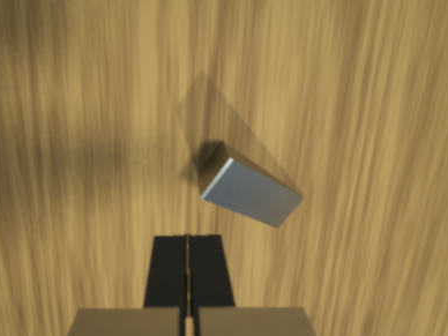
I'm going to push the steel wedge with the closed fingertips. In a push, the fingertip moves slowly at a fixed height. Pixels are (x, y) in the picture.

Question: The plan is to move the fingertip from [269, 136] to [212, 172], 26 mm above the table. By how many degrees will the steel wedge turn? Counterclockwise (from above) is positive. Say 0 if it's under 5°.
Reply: 35
